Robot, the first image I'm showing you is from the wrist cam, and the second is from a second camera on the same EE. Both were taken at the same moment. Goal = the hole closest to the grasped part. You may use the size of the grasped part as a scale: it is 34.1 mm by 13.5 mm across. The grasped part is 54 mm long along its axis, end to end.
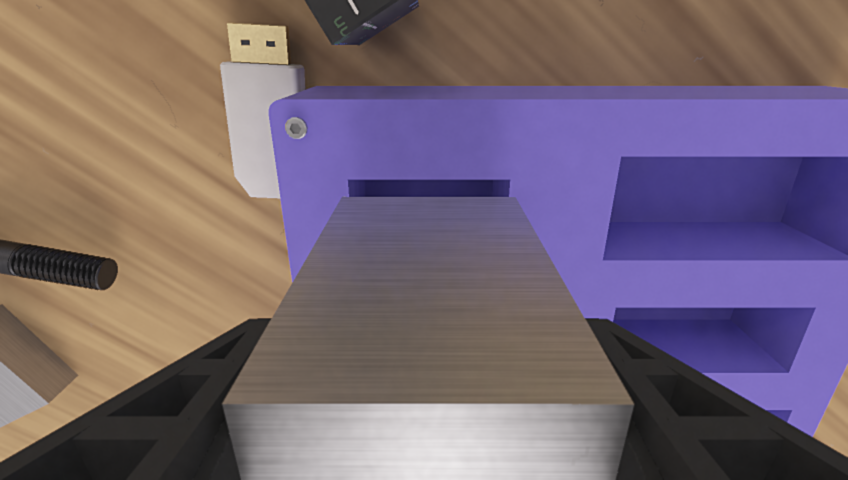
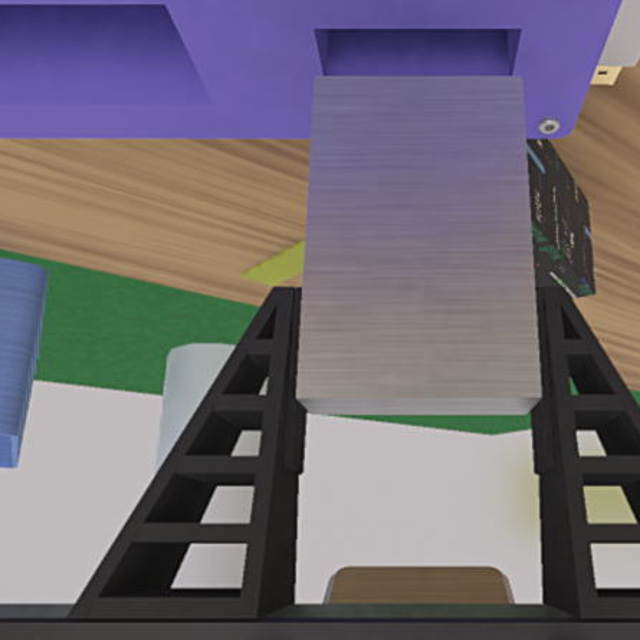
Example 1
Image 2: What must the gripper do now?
It's lined up and straight, so guide it straight in.
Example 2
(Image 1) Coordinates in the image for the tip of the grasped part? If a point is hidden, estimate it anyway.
[428, 228]
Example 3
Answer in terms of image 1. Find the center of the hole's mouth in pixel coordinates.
[429, 211]
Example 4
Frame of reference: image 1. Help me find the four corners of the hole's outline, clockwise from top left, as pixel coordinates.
[347, 179], [510, 179], [505, 240], [352, 240]
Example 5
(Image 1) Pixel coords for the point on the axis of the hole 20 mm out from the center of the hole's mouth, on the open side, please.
[429, 249]
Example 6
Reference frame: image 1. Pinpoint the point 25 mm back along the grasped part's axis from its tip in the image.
[428, 293]
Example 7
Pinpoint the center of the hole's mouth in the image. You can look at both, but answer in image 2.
[417, 59]
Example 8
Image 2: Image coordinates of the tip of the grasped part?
[418, 102]
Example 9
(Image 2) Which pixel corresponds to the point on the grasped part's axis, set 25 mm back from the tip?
[418, 232]
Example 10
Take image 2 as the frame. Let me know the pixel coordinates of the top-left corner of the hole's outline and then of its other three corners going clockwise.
[313, 28], [522, 28], [510, 86], [325, 86]
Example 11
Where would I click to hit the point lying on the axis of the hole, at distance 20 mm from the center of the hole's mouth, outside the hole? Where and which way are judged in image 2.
[417, 156]
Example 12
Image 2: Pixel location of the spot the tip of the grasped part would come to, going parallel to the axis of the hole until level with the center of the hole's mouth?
[418, 58]
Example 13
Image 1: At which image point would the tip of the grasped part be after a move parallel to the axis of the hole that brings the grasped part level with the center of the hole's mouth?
[428, 212]
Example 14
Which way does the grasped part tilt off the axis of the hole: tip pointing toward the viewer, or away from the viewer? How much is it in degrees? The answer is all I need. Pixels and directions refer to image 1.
0°
